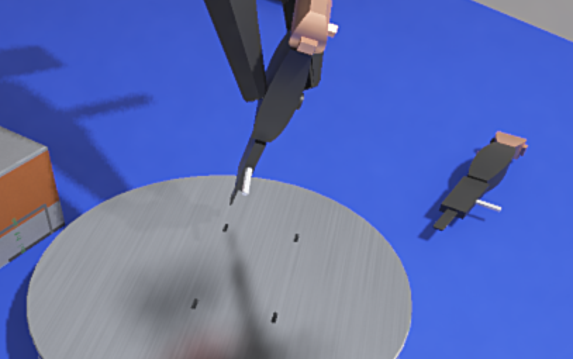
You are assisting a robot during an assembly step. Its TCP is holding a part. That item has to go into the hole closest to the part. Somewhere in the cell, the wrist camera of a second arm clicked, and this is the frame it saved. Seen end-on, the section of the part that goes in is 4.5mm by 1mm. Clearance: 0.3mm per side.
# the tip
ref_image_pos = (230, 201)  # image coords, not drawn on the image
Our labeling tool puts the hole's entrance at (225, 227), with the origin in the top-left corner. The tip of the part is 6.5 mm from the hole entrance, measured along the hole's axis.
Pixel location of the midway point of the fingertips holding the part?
(281, 94)

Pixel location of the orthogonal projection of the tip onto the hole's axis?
(226, 212)

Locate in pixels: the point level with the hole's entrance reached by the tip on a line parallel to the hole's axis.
(230, 216)

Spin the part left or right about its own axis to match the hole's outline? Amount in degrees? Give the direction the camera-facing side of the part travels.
Unclear from this view: probably between 40° left and 5° right. I'd look again from closer, or from another side.

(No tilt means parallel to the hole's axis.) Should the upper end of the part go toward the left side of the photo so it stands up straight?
Yes

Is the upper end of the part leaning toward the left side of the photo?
No

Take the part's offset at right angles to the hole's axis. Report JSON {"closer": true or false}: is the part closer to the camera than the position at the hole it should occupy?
{"closer": false}

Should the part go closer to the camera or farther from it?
Closer

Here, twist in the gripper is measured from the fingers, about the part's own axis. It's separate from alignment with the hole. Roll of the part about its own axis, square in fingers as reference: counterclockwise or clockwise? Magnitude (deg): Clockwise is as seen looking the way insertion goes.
Unclear from this view: probably between 41° clockwise and 4° counterclockwise. A closer look or another angle would help.

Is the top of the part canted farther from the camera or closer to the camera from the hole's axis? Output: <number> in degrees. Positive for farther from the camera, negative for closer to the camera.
-22

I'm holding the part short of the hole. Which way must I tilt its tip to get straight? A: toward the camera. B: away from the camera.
A

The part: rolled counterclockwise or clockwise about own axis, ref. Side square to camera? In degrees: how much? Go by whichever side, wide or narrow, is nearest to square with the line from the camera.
Unclear from this view: somewhere between 13° clockwise and 32° counterclockwise. I'd look again from closer, or from another side.
